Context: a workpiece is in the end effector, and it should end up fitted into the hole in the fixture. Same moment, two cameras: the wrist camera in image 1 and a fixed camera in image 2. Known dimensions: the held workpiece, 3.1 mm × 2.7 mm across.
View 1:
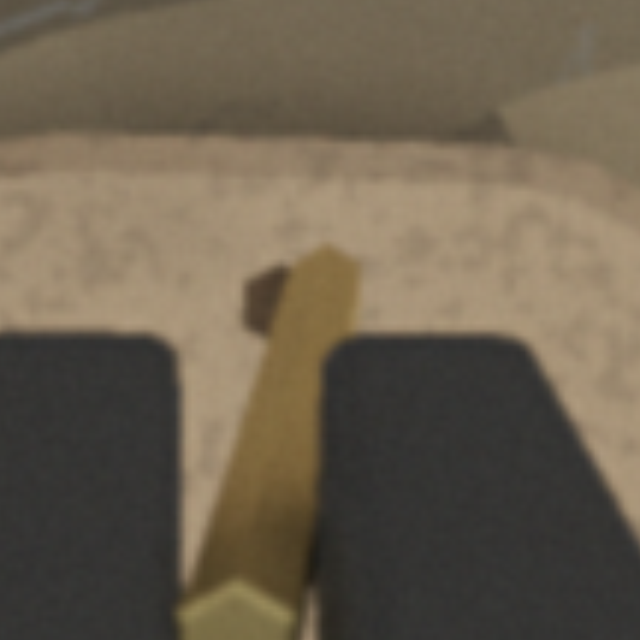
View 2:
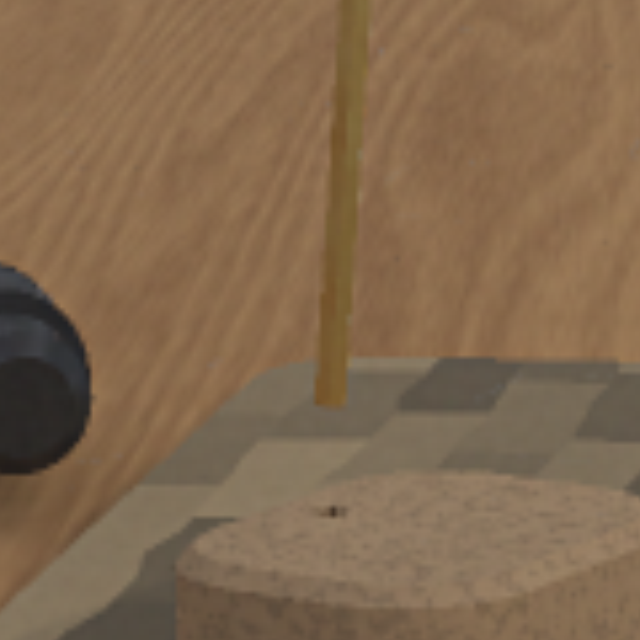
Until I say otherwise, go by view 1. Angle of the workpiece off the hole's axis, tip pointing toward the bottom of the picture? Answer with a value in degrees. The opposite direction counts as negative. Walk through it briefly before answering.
Tip at (327, 281)
50 mm back along its center line: (269, 516)
If it were straight, that would be at (248, 350)
The difference has a component of 166.8 px toward the bottom of the picture
At about 37.69 px/mm, that's 166.8 / 37.69 = 4.4 mm
Its back end leans asin(4.4 / 50) = 5° that way, so its tip points toward the top of the picture
=> -5
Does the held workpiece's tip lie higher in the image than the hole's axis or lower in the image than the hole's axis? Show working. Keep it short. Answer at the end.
Tip at (327, 281), hole at (279, 305)
Gap along the axis ≈ 9.0 mm
Pushed straight in, it lands at (336, 273)
Its miss has a component of 32.7 px toward the top of the picture
Scale that way ≈ 23.68 px/mm
Offset = 32.7 / 23.68 = 1.4 mm
=> higher
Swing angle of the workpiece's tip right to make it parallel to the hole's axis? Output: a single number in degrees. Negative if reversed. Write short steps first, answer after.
Tip at (327, 281)
50 mm back along its center line: (269, 516)
If it were straight, that would be at (248, 350)
The difference has a component of 20.6 px right
At about 36.87 px/mm, that's 20.6 / 36.87 = 0.6 mm
Its back end leans asin(0.6 / 50) = 1° that way, so its tip points left
=> 1
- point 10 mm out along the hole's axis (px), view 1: (265, 316)
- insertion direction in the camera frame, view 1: [0.07, 0.14, 0.99]
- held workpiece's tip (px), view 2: (329, 404)
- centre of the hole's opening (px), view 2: (329, 512)
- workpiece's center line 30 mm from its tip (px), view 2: (351, 72)
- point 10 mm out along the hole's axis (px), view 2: (327, 400)
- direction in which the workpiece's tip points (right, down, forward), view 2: [-0.07, 0.99, 0.09]
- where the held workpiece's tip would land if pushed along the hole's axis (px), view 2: (331, 504)
